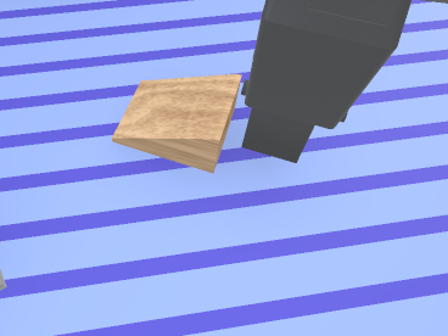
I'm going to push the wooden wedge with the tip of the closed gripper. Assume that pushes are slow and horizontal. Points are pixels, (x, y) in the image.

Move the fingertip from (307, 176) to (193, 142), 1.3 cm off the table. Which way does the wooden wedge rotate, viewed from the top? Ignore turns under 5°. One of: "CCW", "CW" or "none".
CW

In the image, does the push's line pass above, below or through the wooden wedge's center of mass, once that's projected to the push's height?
Below it

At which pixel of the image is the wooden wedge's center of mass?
(188, 118)

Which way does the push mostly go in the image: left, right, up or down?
left
